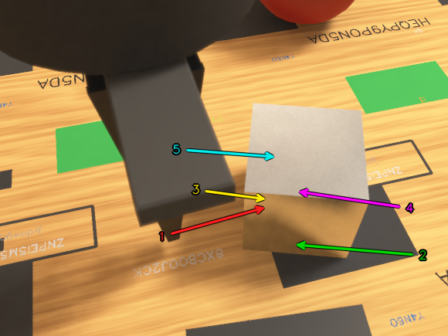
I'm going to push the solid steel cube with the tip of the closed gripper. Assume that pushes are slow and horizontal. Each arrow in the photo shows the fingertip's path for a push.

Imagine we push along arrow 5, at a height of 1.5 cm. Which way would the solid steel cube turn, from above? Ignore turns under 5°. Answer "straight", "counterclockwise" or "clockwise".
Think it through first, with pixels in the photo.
The push goes from (187, 150) to (272, 156).
In the photo, it goes mostly right.
The center of mass is at (300, 181). Projected to the push's height, it's at (298, 192).
The push's line passes above the center of mass.
Pushing right, above the center of mass, turns it clockwise.
Answer: clockwise
